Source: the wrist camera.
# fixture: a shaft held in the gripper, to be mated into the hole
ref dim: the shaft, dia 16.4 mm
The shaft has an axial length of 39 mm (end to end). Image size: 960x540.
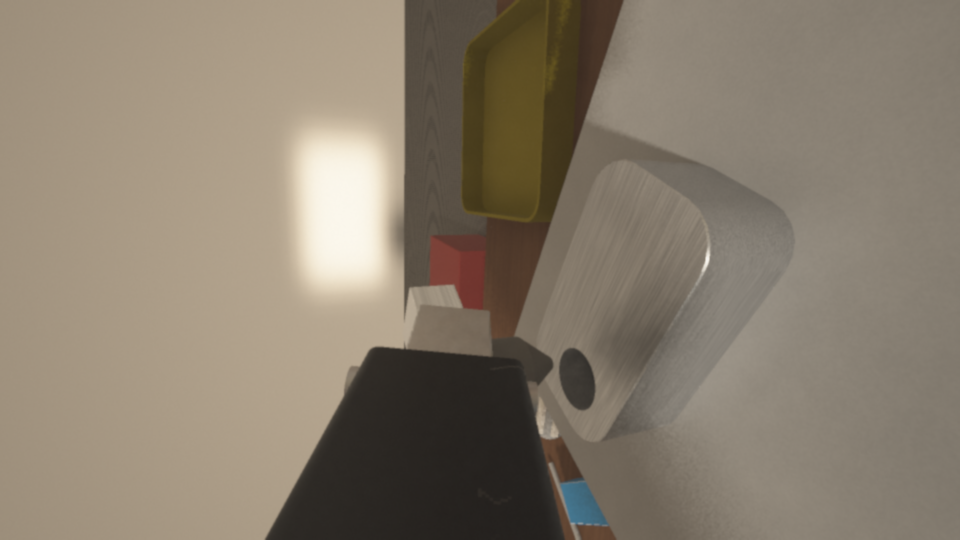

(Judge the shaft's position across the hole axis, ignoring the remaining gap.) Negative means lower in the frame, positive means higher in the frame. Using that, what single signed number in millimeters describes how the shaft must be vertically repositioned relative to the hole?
-5.2 mm
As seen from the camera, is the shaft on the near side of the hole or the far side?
near
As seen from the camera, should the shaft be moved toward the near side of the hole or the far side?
far
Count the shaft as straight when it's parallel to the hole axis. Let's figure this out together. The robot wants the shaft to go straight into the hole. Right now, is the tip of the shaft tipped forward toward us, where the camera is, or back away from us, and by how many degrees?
Back away from us, 2 degrees.
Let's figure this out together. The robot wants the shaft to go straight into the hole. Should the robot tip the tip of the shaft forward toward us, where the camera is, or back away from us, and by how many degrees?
Forward toward us, 2 degrees.
